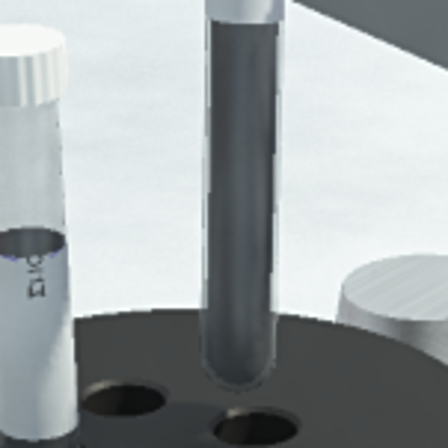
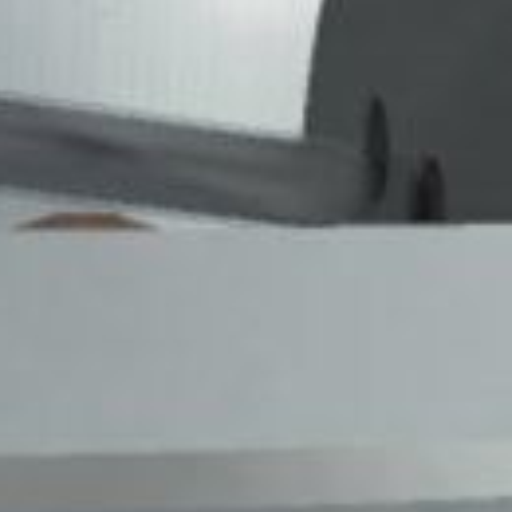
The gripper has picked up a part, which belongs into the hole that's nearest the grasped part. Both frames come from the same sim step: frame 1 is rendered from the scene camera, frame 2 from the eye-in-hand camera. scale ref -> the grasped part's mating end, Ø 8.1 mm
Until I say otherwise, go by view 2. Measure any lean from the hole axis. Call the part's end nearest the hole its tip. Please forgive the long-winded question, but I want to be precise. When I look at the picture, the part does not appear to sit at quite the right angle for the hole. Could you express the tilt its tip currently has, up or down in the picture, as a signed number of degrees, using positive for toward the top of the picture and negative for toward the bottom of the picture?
-7°
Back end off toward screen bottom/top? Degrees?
Toward screen top, 7°
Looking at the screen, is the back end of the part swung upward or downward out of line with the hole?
upward
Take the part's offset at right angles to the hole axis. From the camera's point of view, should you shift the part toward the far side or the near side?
The near side
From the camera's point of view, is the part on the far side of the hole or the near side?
The far side
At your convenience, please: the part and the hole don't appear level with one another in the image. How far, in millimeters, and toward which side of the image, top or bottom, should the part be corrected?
Toward the bottom, 1 mm
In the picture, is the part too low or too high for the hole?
It's too high in the picture.
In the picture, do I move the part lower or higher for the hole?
Move it lower in the picture.
